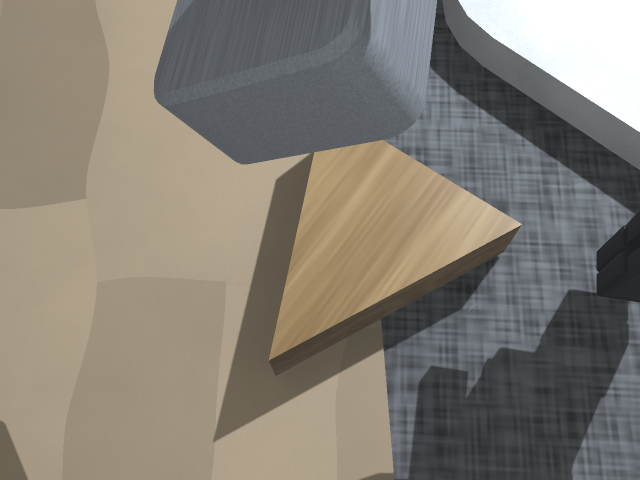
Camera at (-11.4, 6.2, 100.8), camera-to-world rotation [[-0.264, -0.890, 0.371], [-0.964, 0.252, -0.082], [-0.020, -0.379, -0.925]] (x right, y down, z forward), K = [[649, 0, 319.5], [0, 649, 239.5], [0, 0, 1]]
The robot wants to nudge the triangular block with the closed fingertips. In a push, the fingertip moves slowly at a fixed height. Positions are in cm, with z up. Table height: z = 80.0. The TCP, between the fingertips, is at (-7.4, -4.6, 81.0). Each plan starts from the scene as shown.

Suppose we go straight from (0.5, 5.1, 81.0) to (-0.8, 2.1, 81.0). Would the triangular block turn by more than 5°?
Yes

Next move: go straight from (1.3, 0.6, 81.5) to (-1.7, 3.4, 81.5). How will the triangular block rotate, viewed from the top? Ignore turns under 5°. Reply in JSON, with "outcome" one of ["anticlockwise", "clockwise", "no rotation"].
{"outcome": "anticlockwise"}

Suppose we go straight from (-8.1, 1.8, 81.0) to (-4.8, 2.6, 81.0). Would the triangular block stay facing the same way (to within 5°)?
Yes.

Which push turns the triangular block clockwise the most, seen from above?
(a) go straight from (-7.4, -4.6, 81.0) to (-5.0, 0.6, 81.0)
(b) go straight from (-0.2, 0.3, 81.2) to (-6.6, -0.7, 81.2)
(b)

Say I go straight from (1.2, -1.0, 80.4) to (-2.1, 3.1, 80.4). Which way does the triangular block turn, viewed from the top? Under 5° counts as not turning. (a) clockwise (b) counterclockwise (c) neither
b
